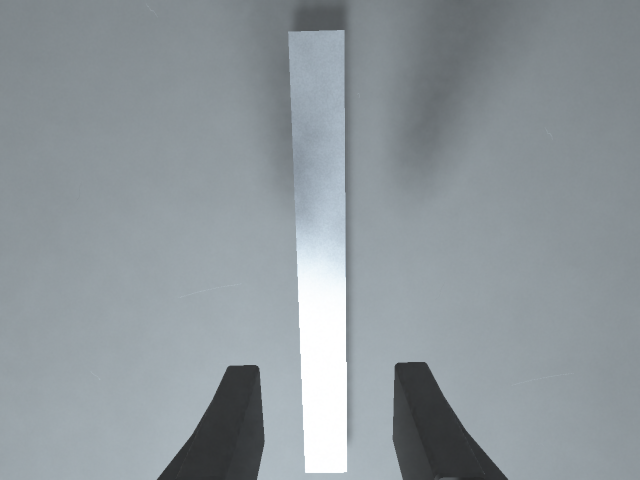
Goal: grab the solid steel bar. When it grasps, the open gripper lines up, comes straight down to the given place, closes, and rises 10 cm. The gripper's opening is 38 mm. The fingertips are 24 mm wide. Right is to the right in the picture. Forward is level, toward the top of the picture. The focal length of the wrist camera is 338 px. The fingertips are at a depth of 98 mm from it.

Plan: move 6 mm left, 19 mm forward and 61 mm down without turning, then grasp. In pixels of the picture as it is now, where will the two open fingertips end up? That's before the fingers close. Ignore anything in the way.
(271, 275) and (355, 273)

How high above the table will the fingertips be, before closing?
7 mm

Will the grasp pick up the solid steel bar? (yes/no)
yes

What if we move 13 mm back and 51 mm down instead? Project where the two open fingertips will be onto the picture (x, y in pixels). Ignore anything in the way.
(283, 351) and (368, 349)

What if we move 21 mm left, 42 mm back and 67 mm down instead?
(246, 383) and (320, 382)

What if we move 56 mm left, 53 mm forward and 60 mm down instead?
(152, 199) and (240, 197)

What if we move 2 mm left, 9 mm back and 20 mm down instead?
(267, 387) and (375, 385)
